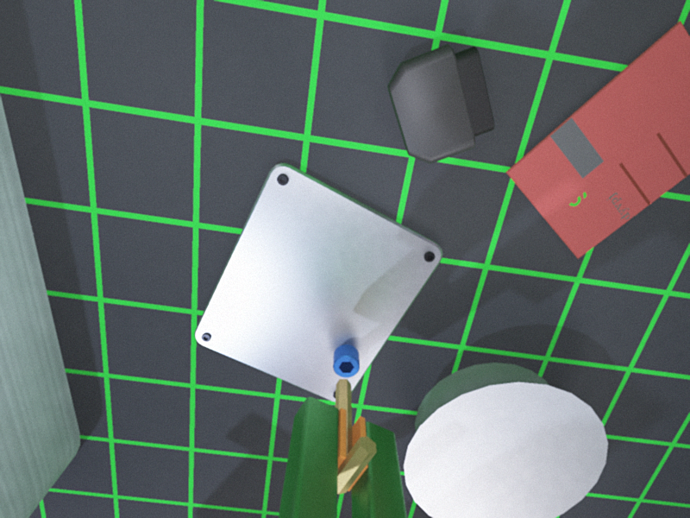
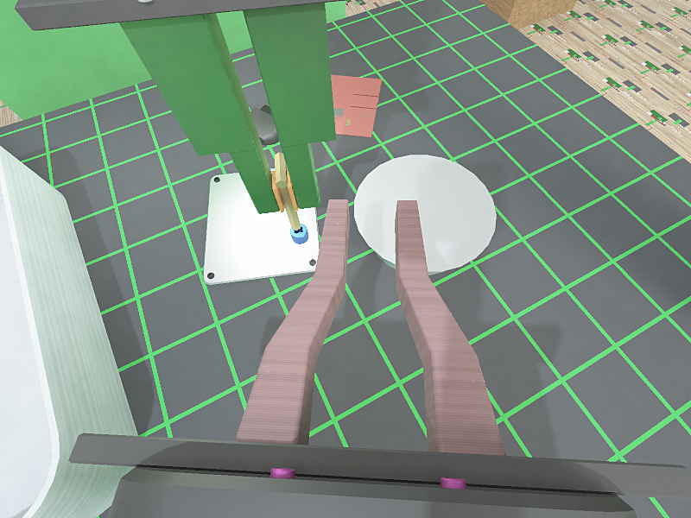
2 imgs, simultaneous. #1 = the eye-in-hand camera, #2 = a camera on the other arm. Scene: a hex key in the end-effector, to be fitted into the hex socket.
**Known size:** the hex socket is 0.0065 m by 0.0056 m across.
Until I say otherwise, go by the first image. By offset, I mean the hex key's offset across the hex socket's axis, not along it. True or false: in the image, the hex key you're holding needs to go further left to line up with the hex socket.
False
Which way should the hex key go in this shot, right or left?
It should go right.
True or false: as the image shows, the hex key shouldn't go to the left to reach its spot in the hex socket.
True
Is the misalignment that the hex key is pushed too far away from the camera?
Yes
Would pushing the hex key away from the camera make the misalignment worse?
Yes
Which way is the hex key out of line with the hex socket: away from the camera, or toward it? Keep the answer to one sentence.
It is out of line away from the camera.
